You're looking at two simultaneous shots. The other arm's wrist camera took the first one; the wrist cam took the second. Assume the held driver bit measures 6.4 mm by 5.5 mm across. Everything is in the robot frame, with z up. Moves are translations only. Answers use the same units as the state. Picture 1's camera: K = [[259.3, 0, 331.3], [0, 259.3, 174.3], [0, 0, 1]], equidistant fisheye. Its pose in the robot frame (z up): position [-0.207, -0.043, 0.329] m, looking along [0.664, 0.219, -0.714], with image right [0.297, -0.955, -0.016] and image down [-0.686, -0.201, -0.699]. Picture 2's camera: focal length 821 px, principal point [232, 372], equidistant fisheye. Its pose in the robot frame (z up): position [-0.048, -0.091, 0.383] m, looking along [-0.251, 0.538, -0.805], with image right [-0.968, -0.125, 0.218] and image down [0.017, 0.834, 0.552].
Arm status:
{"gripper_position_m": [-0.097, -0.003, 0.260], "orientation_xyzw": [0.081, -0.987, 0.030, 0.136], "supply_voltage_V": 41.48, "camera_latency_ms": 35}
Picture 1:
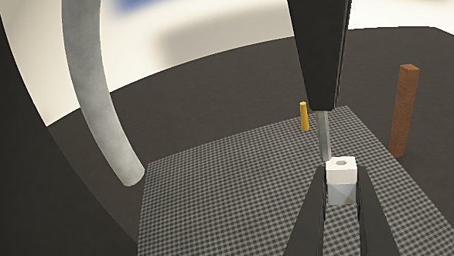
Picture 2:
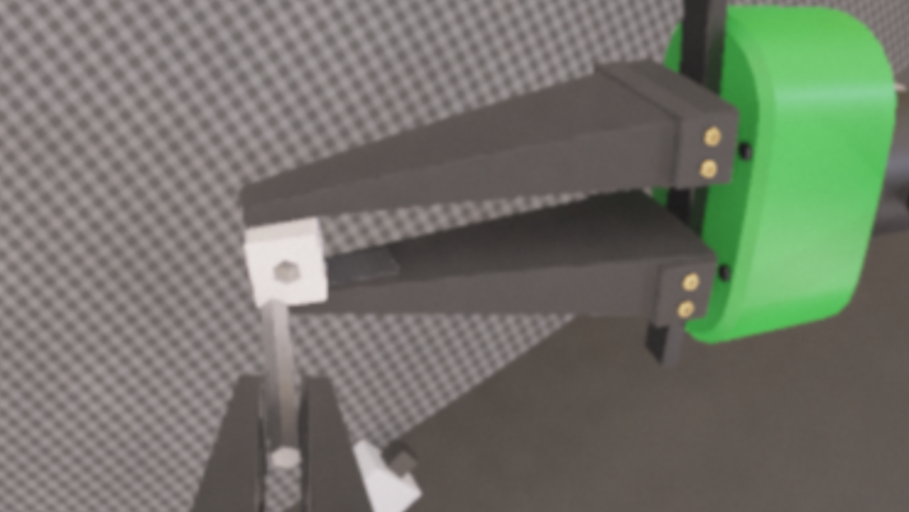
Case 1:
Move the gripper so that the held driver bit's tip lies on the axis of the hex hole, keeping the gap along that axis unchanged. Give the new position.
[-0.098, -0.012, 0.261]

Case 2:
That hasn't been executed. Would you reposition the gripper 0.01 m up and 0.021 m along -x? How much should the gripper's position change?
[-0.021, 0.000, 0.010]
